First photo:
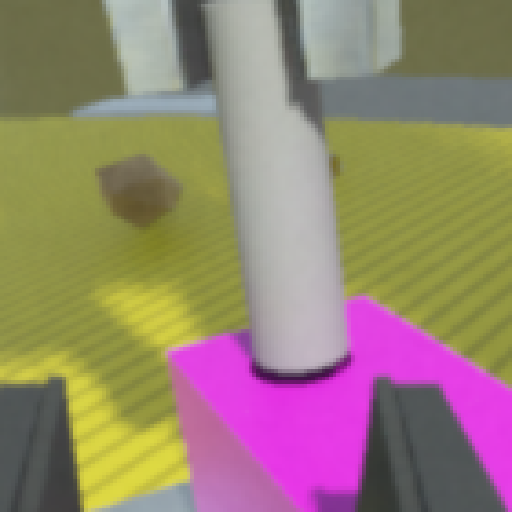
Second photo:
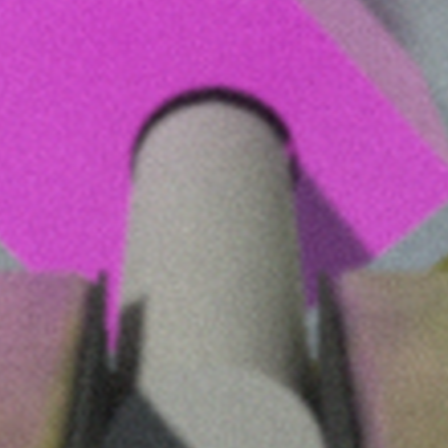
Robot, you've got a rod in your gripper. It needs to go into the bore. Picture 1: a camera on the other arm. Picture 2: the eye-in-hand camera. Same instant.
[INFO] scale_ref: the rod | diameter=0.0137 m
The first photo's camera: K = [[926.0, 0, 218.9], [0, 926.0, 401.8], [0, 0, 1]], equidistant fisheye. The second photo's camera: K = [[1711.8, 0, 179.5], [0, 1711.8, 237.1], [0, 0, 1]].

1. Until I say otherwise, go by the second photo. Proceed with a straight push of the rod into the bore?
Yes. It's lined up and straight, so guide it straight in.
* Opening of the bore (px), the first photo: (300,361)
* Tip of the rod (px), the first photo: (301,349)
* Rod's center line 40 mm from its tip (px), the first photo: (264,70)
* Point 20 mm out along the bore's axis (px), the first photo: (283,229)
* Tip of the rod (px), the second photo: (211,178)
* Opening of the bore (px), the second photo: (214,167)
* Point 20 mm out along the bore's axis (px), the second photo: (214,255)
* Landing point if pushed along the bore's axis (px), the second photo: (211,171)
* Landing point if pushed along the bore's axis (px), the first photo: (302,360)
